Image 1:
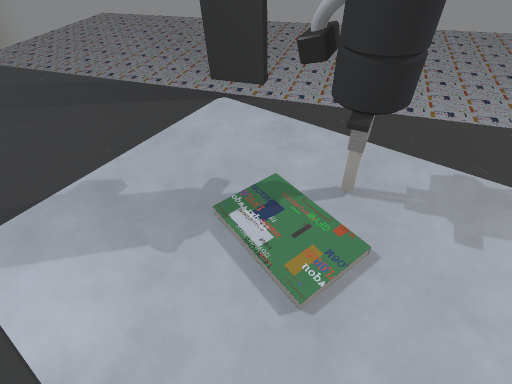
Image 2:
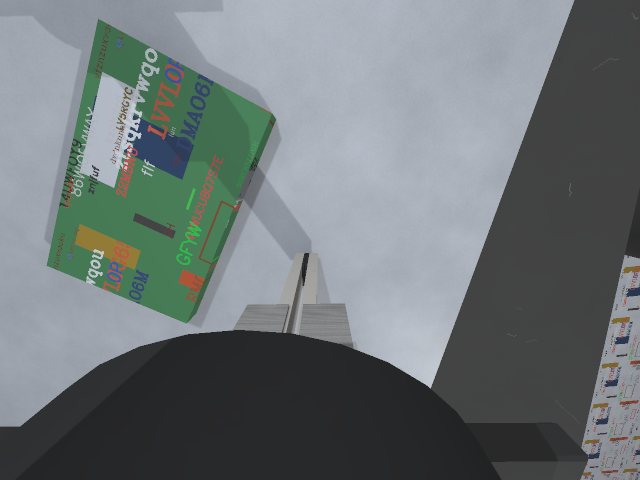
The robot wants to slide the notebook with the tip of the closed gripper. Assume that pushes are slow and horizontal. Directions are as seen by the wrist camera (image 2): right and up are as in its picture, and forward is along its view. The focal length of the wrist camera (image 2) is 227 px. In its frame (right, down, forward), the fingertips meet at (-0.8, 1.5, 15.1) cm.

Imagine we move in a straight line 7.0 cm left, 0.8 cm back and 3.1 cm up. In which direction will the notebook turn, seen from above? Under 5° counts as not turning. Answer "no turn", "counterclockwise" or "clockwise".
no turn
